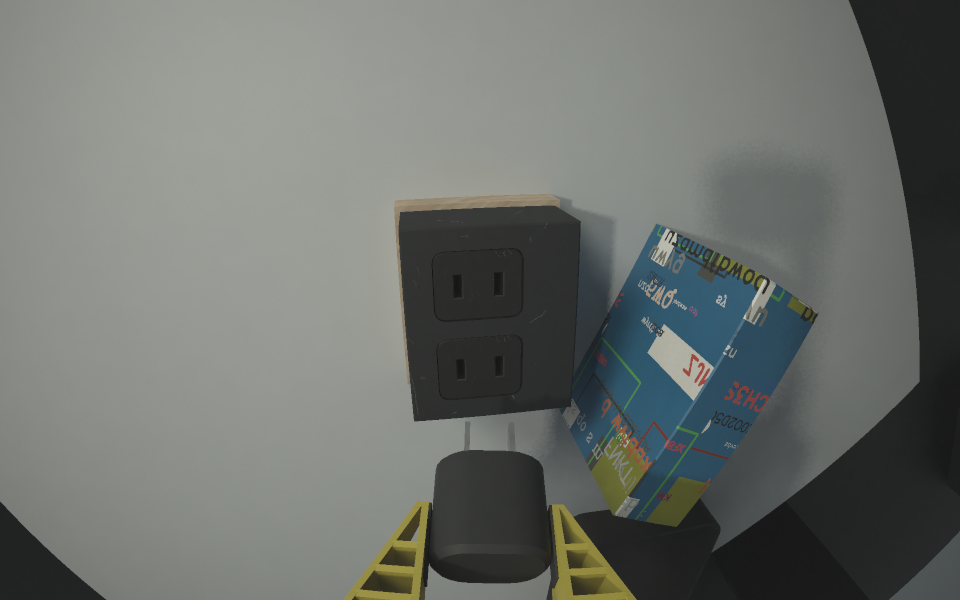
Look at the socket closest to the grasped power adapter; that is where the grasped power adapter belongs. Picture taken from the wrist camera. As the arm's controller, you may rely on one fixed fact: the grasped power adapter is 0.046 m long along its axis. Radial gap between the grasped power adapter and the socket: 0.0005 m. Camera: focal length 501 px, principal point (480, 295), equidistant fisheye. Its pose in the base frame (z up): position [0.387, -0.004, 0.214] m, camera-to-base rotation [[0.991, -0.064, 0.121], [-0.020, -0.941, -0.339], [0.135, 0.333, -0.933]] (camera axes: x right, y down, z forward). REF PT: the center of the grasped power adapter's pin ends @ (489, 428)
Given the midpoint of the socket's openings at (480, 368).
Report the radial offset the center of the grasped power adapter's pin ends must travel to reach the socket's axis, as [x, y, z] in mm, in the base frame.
[0.8, 7.7, 0.0]
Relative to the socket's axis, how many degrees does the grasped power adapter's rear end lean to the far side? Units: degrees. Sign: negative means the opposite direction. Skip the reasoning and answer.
12
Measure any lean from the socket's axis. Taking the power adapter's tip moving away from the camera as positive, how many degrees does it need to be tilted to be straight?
12°
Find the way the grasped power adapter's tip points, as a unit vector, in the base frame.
[0.14, 0.24, -0.96]
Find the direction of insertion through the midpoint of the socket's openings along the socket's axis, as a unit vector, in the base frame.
[0.00, 0.00, -1.00]
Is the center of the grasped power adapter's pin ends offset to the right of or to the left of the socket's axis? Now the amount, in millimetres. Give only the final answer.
Left, 2 mm
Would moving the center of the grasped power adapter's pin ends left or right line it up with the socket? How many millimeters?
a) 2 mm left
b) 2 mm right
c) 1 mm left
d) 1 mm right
b
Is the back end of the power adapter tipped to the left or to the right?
left
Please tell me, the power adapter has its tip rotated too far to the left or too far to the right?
Too far to the right.
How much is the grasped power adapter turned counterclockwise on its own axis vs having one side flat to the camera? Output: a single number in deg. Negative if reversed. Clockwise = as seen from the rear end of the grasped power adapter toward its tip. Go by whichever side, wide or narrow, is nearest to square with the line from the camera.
-3
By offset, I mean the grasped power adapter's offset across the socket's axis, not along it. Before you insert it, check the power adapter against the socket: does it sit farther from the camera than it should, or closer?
Farther
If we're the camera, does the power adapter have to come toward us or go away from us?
toward us
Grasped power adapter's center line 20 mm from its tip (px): (489, 483)
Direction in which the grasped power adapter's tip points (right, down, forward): [0.01, -0.56, 0.83]
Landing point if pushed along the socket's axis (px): (478, 388)
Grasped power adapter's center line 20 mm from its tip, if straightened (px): (500, 470)
